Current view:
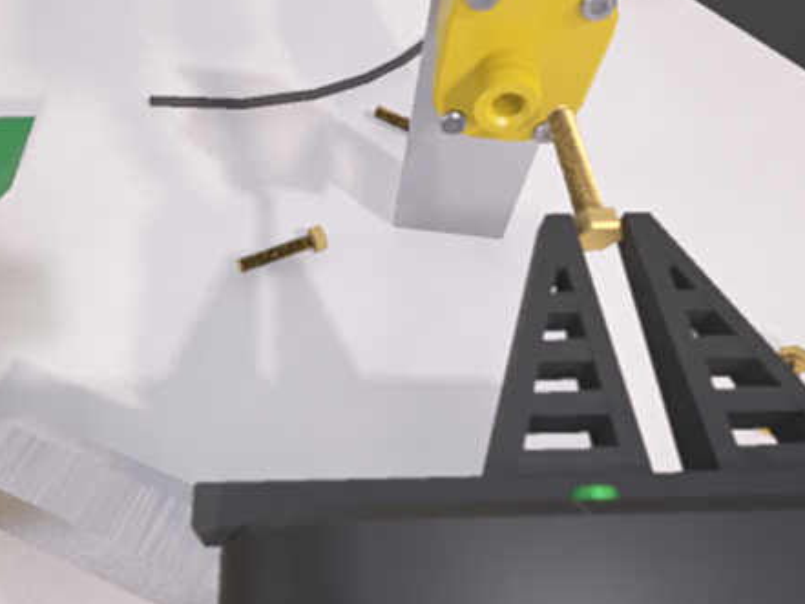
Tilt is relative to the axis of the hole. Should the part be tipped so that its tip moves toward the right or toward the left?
Its tip should move toward the right.
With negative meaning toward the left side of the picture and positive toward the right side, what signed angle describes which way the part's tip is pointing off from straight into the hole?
-8°
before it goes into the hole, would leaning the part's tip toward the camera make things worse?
yes
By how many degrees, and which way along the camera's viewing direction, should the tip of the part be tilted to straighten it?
5° away from the camera
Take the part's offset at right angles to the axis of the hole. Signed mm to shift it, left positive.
9.3 mm
